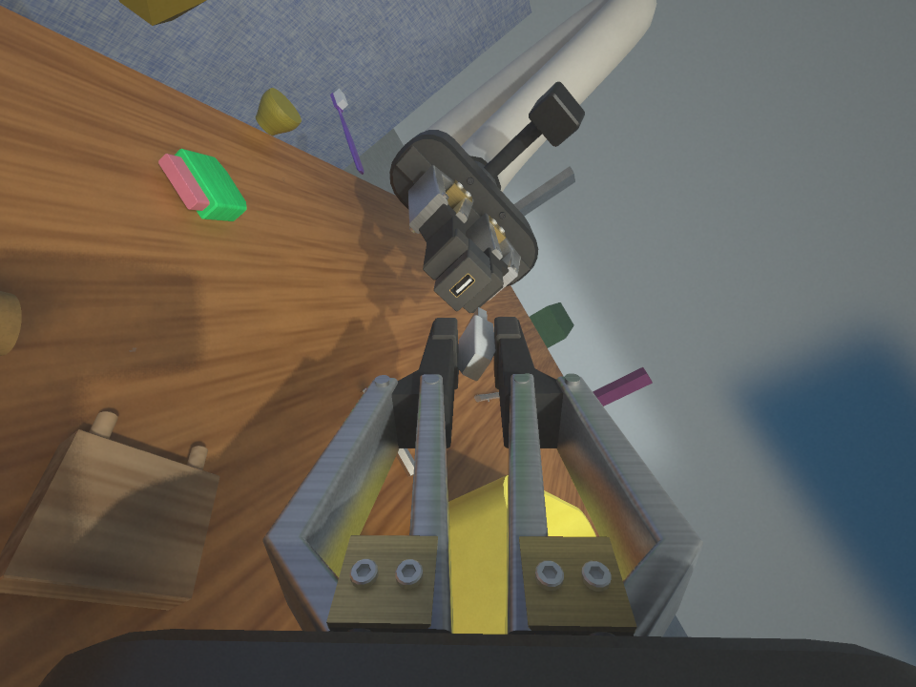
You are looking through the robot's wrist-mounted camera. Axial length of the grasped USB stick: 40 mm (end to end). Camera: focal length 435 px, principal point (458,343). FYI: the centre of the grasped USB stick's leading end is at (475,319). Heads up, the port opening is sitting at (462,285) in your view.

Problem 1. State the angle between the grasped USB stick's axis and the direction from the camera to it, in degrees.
26°

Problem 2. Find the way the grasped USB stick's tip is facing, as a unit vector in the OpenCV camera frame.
[0.03, -0.49, 0.87]

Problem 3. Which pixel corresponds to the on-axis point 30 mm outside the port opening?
(460,312)

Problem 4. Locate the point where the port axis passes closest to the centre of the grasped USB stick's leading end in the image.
(461,304)

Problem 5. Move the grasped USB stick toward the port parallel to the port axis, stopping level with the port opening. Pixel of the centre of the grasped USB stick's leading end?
(475,299)

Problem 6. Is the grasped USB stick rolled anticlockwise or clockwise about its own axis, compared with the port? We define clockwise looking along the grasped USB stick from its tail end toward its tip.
Anticlockwise

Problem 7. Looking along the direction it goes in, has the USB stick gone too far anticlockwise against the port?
Yes

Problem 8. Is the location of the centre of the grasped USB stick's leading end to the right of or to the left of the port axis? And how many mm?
Right, 6.6 mm

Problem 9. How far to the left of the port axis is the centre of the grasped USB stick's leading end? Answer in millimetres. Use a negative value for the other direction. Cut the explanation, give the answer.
-6.6

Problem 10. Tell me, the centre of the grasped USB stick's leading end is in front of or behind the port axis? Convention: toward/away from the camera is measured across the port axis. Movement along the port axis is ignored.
Behind

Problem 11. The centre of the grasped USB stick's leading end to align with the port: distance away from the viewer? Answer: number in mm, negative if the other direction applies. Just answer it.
-7.3

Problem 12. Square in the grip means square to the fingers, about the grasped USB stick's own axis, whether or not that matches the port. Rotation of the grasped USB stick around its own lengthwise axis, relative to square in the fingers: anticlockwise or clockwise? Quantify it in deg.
Clockwise, 30°

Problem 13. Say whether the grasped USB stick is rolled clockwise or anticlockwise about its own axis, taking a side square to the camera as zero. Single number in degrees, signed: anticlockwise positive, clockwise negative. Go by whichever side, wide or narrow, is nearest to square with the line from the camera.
-30

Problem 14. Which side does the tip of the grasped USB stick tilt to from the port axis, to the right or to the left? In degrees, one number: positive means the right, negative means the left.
0

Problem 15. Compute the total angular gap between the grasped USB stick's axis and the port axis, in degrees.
0°

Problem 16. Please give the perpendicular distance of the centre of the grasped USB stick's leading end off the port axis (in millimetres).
9.8 mm
